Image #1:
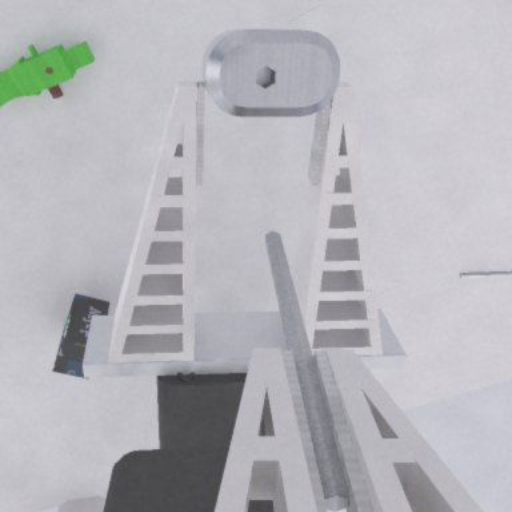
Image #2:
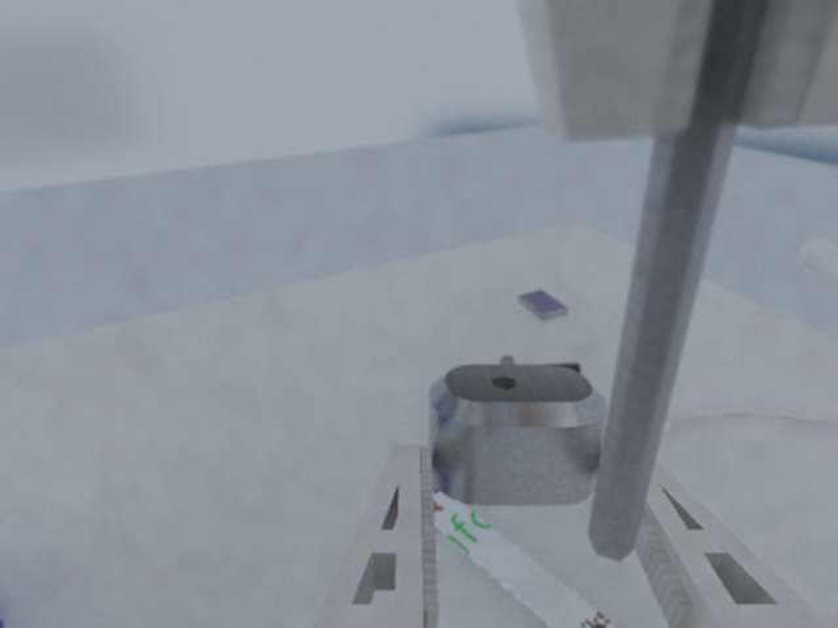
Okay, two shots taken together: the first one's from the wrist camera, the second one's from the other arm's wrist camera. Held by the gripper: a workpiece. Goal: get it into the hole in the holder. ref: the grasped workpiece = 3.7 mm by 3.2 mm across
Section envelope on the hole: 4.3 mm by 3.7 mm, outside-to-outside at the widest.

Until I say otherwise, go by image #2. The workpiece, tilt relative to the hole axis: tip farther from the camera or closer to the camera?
farther
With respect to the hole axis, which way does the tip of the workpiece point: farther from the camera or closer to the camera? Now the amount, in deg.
farther, 9.0 degrees
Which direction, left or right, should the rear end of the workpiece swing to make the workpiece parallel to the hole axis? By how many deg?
right, 0.8 degrees
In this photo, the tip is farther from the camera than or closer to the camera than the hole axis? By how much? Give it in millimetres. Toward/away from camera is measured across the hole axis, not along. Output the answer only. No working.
closer, 30 mm
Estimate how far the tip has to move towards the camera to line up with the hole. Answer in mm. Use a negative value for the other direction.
-30
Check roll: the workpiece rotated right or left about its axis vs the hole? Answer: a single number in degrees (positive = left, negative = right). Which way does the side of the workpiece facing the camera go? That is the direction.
-4.3
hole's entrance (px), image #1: (265, 77)
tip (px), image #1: (272, 237)
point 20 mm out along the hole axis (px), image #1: (290, 91)
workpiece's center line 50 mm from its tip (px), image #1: (326, 463)
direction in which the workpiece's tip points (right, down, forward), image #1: [0.01, -0.47, 0.88]
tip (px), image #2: (609, 543)
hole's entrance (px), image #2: (504, 382)
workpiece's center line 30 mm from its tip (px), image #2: (682, 193)
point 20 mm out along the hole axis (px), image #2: (513, 254)
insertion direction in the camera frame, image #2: [0.00, 0.94, 0.33]
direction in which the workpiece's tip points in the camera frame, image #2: [0.06, 0.88, 0.47]
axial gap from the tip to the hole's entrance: 3 mm
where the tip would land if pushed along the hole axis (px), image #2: (605, 566)
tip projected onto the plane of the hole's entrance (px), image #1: (270, 232)
